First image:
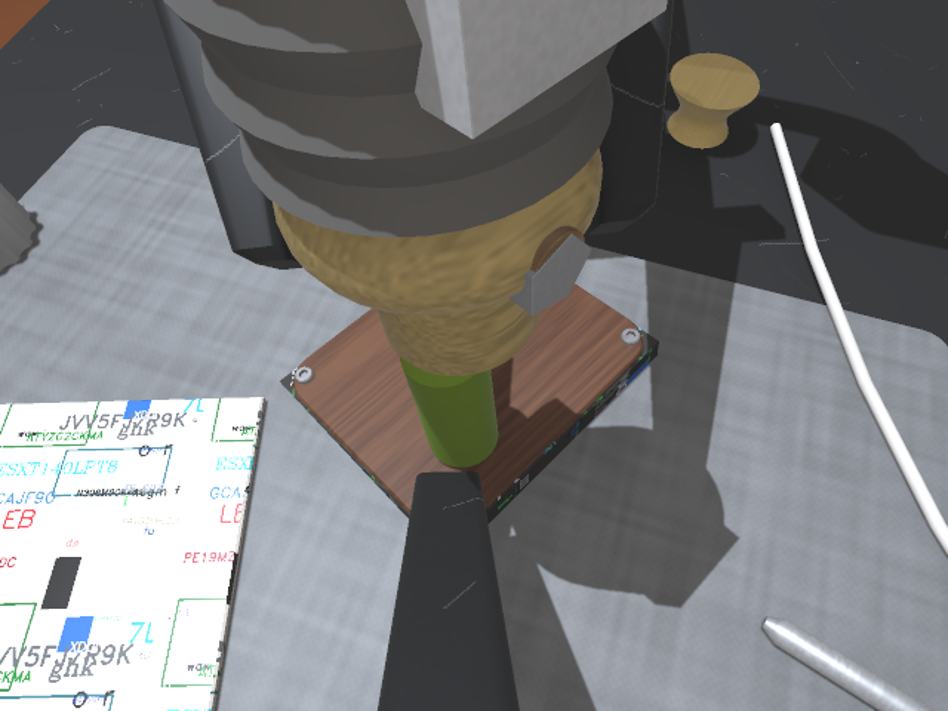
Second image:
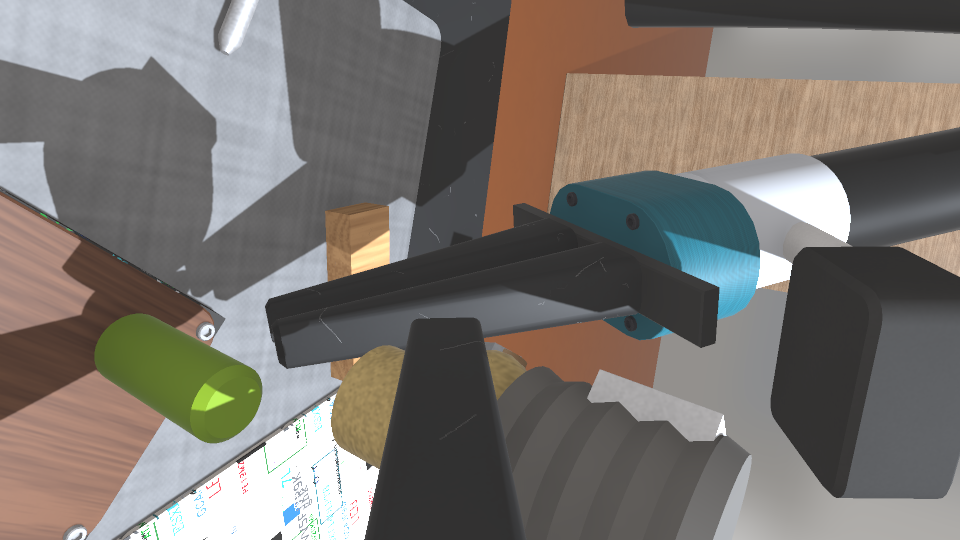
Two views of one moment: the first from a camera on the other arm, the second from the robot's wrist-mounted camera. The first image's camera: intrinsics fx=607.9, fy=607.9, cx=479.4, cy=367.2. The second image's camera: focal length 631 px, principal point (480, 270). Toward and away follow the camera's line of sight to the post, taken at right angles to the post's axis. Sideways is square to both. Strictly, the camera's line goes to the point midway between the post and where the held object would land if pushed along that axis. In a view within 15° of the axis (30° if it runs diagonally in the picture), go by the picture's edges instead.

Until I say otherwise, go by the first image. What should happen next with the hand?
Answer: Shift the grasped cover 4 mm to the left and 15 mm further from the camera. Then slide it straight on.
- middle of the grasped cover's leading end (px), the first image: (460, 311)
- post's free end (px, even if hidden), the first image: (442, 343)
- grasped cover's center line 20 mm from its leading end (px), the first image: (443, 210)
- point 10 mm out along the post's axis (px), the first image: (435, 313)
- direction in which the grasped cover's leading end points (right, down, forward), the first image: [0.08, 0.54, 0.84]
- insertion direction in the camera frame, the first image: [0.08, 0.54, 0.84]
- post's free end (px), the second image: (233, 407)
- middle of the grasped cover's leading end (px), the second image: (371, 397)
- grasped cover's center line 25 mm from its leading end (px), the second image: (468, 444)
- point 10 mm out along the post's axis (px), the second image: (263, 424)
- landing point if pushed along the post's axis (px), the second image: (282, 354)
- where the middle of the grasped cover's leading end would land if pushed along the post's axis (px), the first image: (476, 402)
